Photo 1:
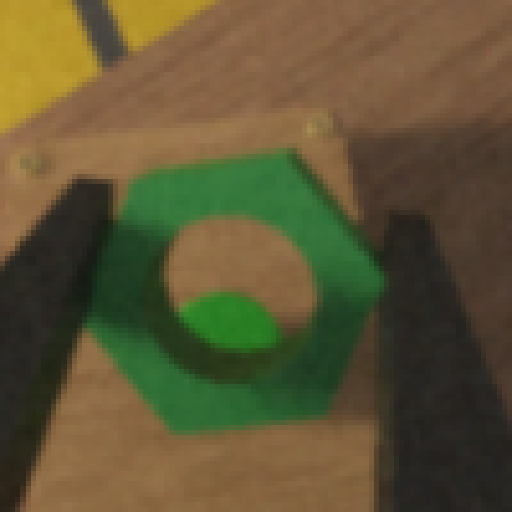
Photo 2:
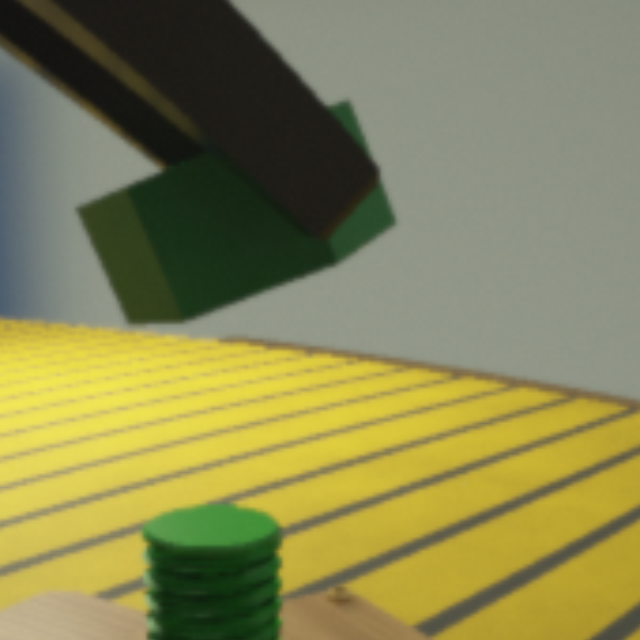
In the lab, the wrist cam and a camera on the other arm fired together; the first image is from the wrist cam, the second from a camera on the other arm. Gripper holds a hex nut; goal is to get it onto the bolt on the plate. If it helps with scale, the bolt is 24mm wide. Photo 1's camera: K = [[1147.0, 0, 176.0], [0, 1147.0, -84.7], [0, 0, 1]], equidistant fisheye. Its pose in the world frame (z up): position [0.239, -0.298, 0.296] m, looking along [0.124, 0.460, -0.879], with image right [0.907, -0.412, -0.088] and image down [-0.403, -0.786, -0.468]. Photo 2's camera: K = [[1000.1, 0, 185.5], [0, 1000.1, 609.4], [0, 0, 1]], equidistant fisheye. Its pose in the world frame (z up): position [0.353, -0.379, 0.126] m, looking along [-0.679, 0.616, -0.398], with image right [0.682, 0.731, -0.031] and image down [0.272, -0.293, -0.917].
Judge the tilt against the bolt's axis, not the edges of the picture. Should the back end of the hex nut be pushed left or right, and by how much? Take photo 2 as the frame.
Right, 21°
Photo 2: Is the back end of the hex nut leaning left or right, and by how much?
Left, 21°
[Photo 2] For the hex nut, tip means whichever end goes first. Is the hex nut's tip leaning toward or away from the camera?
It's leaning away from the camera.
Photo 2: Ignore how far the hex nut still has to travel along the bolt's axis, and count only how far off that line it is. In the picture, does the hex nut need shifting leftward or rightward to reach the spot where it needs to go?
It needs shifting leftward.
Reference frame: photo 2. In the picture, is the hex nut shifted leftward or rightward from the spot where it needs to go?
It's shifted rightward.
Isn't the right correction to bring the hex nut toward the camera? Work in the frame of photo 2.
No
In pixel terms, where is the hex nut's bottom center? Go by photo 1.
(243,275)
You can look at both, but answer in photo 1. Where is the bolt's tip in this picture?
(223,348)
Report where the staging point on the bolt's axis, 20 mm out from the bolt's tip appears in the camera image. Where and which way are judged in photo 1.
(218,336)
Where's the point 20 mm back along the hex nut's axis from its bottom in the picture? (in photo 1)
(229,301)
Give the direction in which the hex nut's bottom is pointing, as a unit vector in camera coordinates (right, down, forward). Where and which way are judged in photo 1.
[0.16, 0.12, 0.98]
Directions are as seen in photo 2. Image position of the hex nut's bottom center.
(261,273)
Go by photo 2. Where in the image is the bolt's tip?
(211,524)
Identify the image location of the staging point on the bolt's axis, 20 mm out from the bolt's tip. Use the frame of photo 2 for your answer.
(208,405)
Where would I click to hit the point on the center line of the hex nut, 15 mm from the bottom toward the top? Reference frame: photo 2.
(223,183)
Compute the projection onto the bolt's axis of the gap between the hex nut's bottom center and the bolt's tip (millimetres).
41.1 mm
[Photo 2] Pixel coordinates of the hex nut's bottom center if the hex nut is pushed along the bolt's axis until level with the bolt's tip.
(264,527)
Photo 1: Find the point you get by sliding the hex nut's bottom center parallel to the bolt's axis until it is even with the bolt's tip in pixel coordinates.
(250,311)
